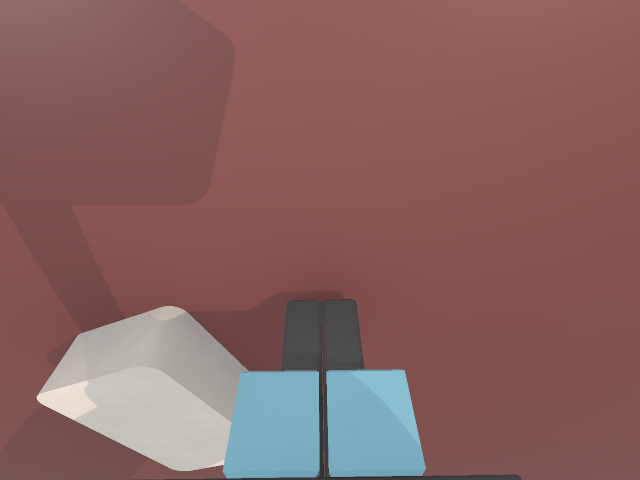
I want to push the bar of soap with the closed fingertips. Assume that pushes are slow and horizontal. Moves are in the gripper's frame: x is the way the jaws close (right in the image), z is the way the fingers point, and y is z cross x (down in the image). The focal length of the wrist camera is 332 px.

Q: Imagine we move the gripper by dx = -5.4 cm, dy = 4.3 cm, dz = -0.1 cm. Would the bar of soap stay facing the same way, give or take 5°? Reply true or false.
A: true
